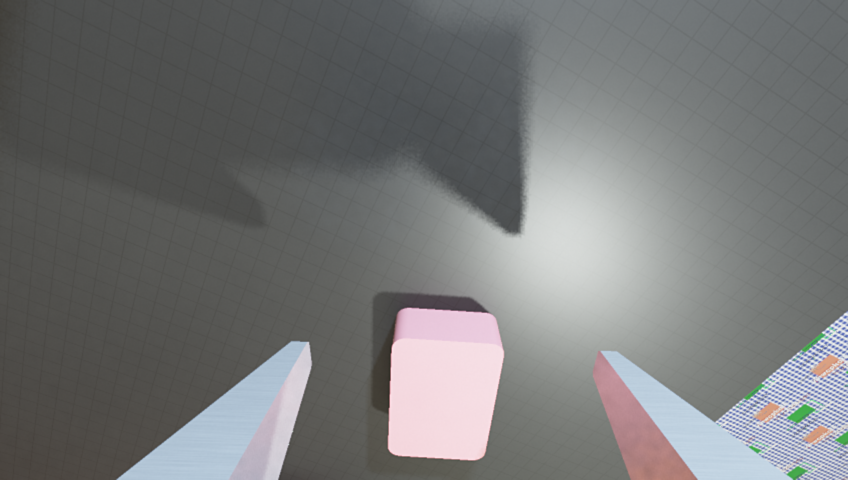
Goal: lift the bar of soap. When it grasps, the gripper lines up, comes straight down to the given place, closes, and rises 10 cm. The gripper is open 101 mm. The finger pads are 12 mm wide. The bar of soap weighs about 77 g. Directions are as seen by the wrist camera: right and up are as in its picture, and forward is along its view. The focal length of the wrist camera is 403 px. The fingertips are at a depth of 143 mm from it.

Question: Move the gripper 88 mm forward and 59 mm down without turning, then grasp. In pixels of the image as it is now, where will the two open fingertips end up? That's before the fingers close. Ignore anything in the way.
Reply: (353, 411) and (529, 417)

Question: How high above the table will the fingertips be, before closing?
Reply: 4 mm

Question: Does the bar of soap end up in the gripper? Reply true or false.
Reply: true
